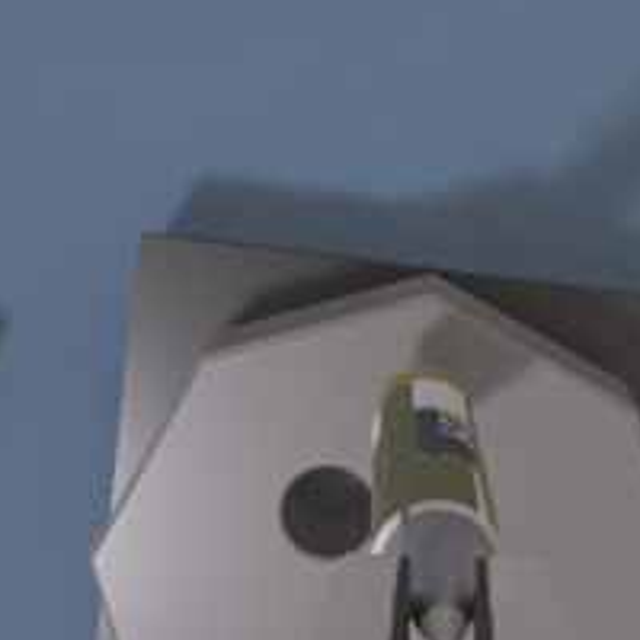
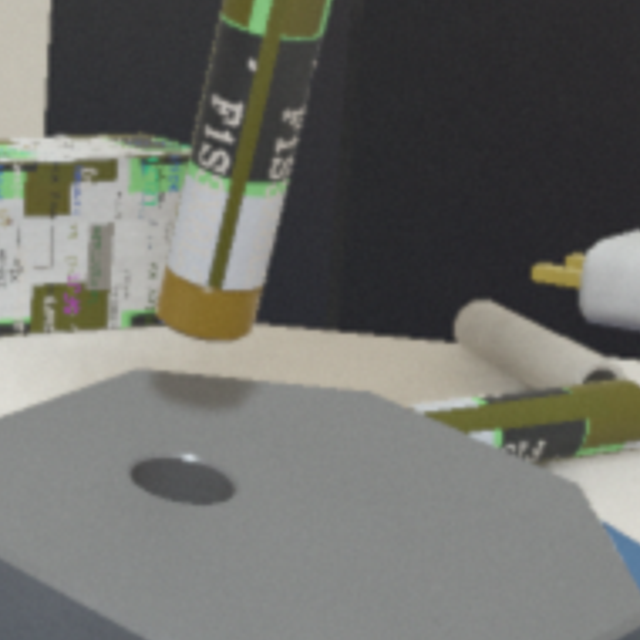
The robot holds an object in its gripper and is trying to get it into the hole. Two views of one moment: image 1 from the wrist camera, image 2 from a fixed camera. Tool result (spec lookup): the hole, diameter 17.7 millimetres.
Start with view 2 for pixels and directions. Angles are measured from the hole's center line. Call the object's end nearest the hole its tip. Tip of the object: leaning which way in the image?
Left
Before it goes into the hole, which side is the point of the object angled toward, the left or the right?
It's angled toward the left.
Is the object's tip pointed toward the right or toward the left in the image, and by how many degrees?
Toward the left, 2°
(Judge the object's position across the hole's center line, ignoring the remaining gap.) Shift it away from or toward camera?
Toward
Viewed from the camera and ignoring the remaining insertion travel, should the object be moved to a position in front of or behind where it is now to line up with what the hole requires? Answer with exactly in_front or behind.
in_front
